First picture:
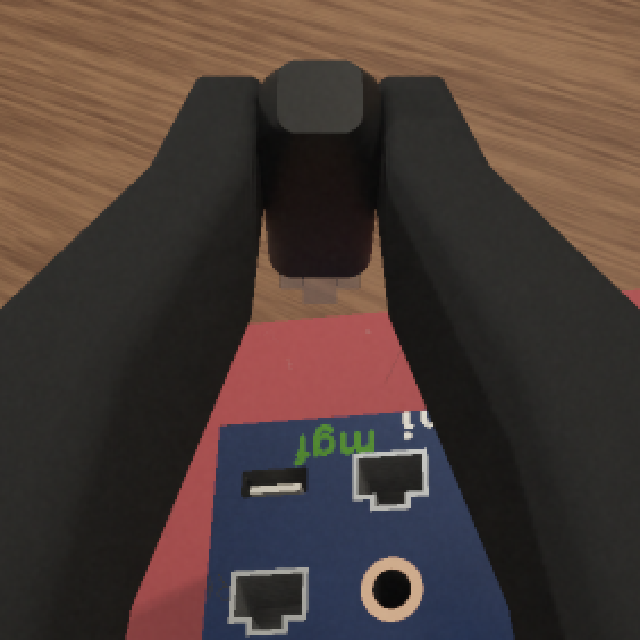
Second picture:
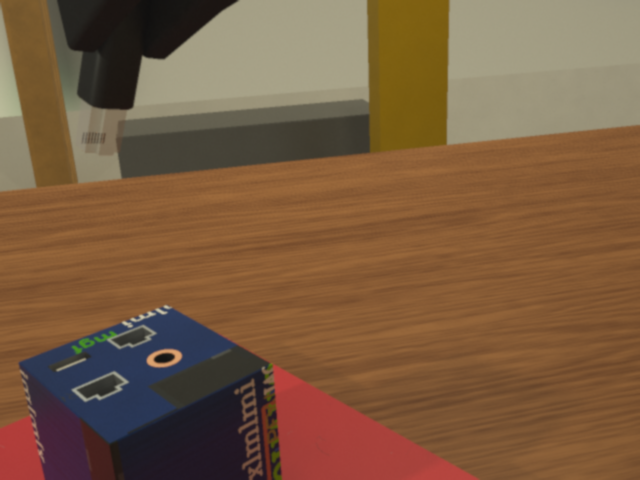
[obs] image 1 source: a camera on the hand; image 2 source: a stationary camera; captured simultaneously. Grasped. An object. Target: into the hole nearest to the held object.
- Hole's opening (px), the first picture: (390, 474)
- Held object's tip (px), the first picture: (320, 268)
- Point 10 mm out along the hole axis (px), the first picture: (381, 450)
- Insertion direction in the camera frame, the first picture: [0.20, 0.67, 0.71]
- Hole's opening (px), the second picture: (131, 336)
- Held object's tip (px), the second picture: (97, 148)
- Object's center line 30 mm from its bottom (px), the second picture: (112, 52)
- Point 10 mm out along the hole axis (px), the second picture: (127, 310)
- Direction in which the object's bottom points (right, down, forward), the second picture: [-0.27, 0.89, 0.38]
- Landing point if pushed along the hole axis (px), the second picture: (127, 333)
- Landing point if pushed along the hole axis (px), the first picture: (389, 458)

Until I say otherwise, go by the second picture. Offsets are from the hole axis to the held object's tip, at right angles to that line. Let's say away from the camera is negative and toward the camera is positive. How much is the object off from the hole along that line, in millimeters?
-2.8 mm

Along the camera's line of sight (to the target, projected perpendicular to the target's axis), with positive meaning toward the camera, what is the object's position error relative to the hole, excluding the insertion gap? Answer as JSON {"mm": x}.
{"mm": -2.8}

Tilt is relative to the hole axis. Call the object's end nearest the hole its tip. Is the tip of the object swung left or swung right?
It's swung left.

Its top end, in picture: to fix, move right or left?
left

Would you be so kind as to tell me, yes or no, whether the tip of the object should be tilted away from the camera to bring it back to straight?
No

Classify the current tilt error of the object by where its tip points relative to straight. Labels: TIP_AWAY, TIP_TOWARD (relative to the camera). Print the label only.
TIP_AWAY

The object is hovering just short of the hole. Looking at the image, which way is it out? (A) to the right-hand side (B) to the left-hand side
B

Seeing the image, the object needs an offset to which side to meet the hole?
The right

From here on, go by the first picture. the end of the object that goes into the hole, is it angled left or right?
left
